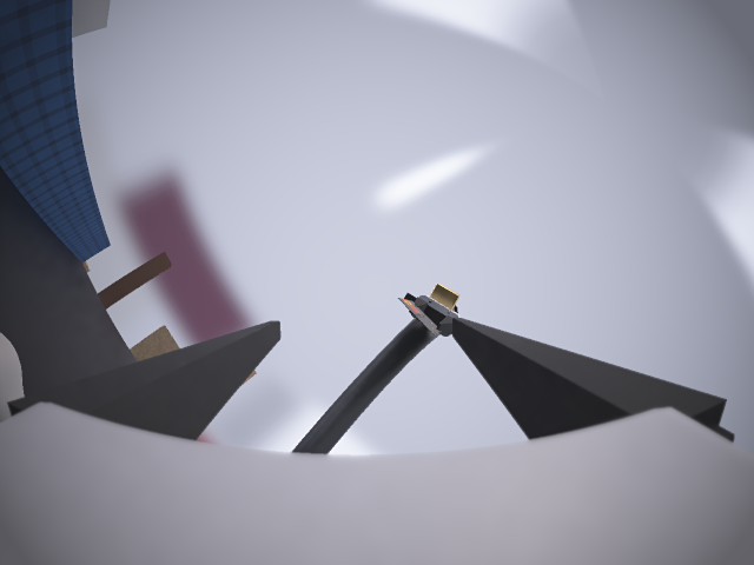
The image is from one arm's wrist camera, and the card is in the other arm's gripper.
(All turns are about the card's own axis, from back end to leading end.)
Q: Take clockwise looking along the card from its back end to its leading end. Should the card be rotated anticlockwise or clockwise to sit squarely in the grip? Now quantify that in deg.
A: Clockwise, 13.9 degrees

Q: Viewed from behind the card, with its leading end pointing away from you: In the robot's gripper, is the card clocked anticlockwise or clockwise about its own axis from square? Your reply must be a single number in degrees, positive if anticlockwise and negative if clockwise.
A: 13.9

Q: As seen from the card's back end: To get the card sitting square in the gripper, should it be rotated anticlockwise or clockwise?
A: Clockwise

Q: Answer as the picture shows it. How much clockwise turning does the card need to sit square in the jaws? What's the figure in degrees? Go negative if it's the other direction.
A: -13.9
